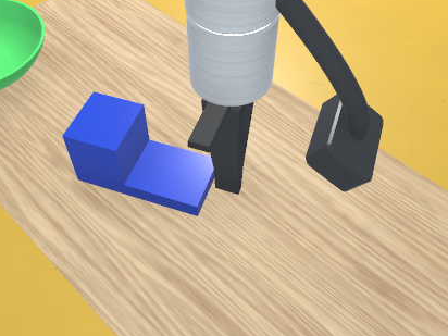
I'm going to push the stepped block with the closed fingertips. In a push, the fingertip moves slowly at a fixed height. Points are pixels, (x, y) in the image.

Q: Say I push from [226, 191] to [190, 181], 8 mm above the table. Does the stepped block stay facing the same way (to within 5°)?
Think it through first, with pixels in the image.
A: In the image, it goes mostly left.
The center of mass is at [126, 151]. Projected to the push's height, it's at [128, 163].
The push's line passes through the center of mass.
Pushing left, through the center of mass, slides it with almost no turn.
Answer: Yes
